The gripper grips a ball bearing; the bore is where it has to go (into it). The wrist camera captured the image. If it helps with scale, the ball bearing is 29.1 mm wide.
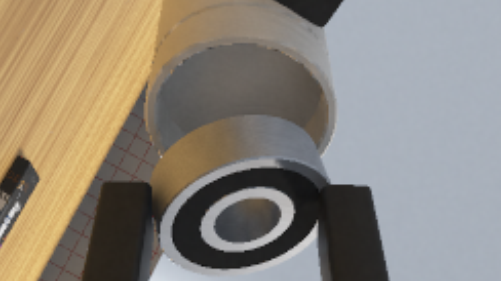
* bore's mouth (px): [240, 117]
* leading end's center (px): [234, 177]
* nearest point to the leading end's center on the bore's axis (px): [240, 146]
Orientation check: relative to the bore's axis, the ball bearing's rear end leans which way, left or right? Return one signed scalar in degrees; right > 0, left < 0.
13
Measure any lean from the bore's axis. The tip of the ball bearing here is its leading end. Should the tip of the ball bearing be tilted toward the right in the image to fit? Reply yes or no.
yes
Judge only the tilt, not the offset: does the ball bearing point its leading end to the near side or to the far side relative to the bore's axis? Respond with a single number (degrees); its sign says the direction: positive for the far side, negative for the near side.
-10
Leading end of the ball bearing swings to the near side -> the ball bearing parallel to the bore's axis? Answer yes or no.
no
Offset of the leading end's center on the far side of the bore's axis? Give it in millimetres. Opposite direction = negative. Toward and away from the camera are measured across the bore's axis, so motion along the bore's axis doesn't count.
6
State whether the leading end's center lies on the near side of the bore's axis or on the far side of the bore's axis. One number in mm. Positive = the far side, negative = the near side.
6
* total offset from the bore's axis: 6 mm
